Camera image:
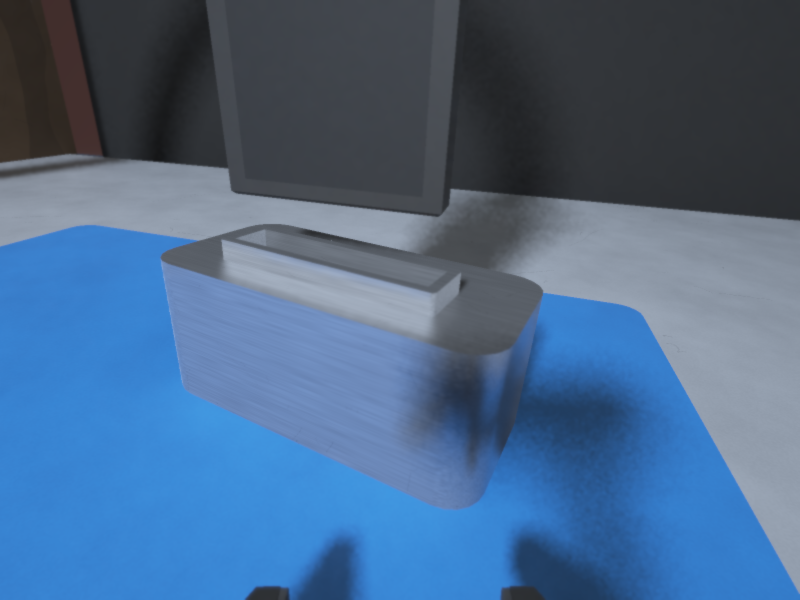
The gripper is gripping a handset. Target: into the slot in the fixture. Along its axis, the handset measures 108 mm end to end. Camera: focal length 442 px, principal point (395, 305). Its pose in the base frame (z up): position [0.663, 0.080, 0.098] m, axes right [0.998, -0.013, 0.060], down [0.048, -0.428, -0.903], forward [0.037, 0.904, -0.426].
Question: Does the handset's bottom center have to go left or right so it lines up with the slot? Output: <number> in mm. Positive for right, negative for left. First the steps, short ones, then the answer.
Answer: Bottom at (337, 201), slot at (335, 254)
Gap along the axis ≈ 14.7 mm
Pushed straight in, it lands at (337, 249)
Its miss has a component of 2.3 px right
Scale that way ≈ 3.34 px/mm
Offset = 2.3 / 3.34 = 0.7 mm
Answer: -0.7

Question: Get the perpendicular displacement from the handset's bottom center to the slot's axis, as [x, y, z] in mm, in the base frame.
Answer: [-0.2, -4.5, 0.0]

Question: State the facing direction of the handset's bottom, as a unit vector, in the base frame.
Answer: [0.02, 0.03, -1.00]

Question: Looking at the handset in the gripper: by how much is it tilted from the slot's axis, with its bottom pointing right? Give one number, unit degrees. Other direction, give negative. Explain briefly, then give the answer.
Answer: Bottom at (337, 201)
30 mm back along its center line: (334, 86)
If it were straight, that would be at (338, 86)
The difference has a component of 3.2 px left
At about 3.86 px/mm, that's 3.2 / 3.86 = 0.8 mm
Its top leans asin(0.8 / 30) = 2° that way, so its bottom points right
Answer: 2

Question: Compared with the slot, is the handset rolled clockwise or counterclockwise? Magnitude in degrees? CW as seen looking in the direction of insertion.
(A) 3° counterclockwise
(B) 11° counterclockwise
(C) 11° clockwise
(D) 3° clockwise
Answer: B

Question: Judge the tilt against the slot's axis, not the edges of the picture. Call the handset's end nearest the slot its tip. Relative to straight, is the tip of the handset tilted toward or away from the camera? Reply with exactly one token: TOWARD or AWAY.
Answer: AWAY

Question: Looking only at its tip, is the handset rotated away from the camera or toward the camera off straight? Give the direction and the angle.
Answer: Away from the camera, 2°

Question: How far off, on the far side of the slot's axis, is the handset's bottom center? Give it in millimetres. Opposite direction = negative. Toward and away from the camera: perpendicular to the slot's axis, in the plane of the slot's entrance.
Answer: 4.5

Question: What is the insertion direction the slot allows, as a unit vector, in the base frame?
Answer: [0.00, 0.00, -1.00]

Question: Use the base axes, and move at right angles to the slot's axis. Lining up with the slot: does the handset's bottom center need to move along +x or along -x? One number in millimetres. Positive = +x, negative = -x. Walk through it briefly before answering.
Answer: Move right ≈ -0.7 mm, along [0.99, 0.11, 0.00]
Move farther from the camera ≈ -4.5 mm, along [-0.11, 0.99, 0.00]
x: -0.7 × 0.99 + -4.5 × -0.11 = -0.2 mm
Answer: -0.2
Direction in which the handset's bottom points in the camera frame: [-0.04, 0.89, 0.46]
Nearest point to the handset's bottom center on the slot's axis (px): (335, 204)
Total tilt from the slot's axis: 2°
